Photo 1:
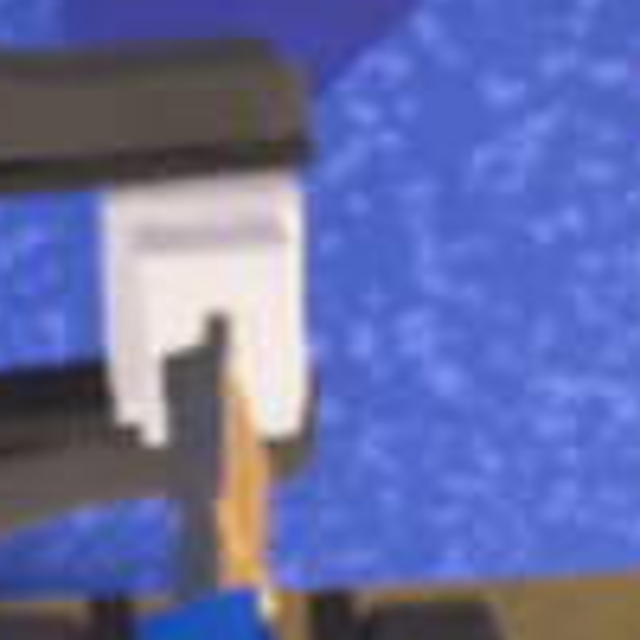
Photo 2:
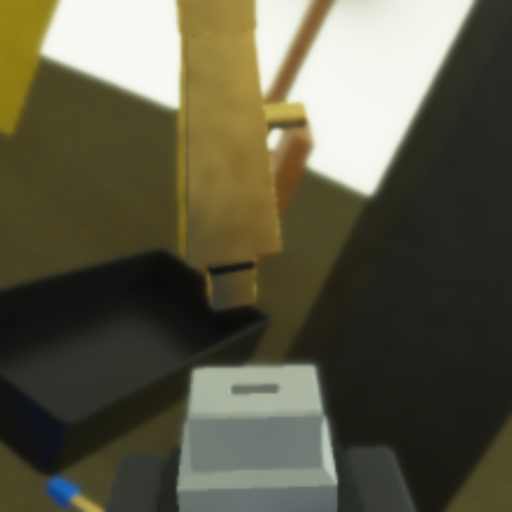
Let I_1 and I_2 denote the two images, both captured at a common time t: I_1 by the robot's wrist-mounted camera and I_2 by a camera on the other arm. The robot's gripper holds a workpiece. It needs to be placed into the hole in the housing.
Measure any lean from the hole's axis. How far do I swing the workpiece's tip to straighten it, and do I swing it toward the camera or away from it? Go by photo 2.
5°, toward the camera

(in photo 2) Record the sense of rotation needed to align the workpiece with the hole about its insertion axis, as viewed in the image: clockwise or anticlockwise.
clockwise

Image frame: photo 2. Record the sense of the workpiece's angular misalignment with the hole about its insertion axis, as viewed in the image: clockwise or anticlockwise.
anticlockwise

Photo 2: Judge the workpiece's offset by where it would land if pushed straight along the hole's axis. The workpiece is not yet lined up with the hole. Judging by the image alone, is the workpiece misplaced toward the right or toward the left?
Toward the left

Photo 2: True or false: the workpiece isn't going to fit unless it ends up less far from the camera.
False

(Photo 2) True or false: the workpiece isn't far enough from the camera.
True

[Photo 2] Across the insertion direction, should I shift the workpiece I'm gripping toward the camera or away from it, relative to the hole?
I should shift it away from the camera.
